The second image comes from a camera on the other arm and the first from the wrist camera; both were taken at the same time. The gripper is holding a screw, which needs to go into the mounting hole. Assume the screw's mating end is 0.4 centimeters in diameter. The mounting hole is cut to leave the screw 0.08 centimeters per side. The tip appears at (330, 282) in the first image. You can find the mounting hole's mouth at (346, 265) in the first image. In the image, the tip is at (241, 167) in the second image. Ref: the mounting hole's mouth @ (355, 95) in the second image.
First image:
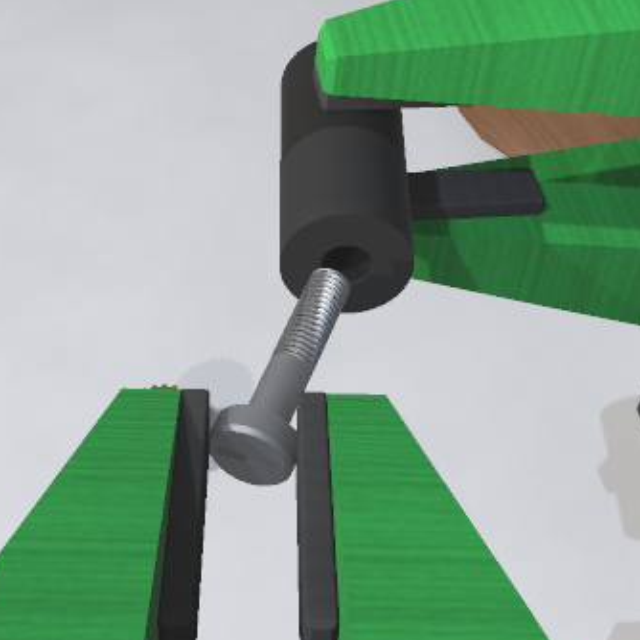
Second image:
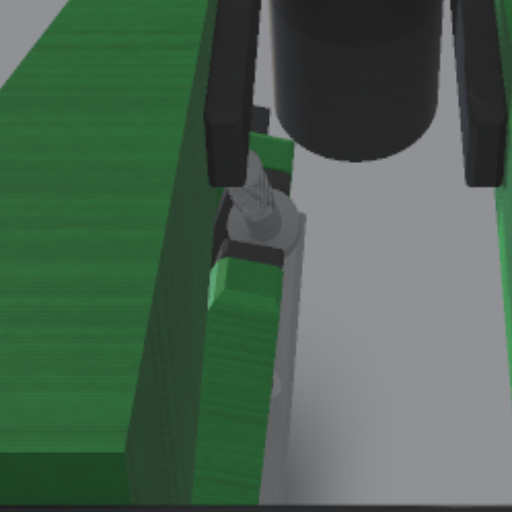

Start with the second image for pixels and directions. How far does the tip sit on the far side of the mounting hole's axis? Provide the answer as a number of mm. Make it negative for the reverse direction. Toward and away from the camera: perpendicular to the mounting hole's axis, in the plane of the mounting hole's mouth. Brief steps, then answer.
The second image: tip at (241, 167), mounting hole at (355, 95)
The first image: tip at (330, 282), mounting hole at (346, 265)
Let g be the gap along the axis, d the offset away from the second image's camera, and s the offset to the right in the second image
s ≈ -10.5 mm
In the second image it looks 6.6 mm out along the axis: 0.64 g - 0.77 d - 0.05 s = 6.6
In the first image it looks -1.5 mm across the axis (right is positive): -0.98 d - 0.2 s = -1.5
Solving: g = 13.9 mm, d = 3.7 mm
Answer: 3.7
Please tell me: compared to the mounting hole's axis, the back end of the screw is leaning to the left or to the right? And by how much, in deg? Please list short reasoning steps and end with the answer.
Tip at (241, 167)
20 mm back along its center line: (264, 226)
If it were straight, that would be at (251, 286)
The difference has a component of 14.7 px to the right
At about 9.66 px/mm, that's 14.7 / 9.66 = 1.5 mm
Its back end leans asin(1.5 / 20) = 4° that way, so its tip points to the left
Answer: right, 4°
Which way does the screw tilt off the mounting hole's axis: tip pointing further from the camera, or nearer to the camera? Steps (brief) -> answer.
Tip at (241, 167)
20 mm back along its center line: (264, 226)
If it were straight, that would be at (251, 286)
The difference has a component of 53.6 px further from the camera
At about 8.21 px/mm, that's 53.6 / 8.21 = 6.5 mm
Its back end leans asin(6.5 / 20) = 19° that way, so its tip points nearer to the camera
Answer: nearer
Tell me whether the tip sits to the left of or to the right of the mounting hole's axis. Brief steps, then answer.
Tip at (241, 167), mounting hole at (355, 95)
Gap along the axis ≈ 14.0 mm
Pushed straight in, it lands at (232, 68)
Its miss has a component of 121.7 px to the left
Scale that way ≈ 11.62 px/mm
Offset = 121.7 / 11.62 = 10.5 mm
Answer: left
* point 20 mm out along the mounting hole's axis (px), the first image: (352, 410)
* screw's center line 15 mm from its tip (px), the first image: (274, 401)
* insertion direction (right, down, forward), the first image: [0.00, -0.75, 0.66]
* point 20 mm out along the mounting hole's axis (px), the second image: (355, 231)
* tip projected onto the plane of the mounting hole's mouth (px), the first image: (327, 184)
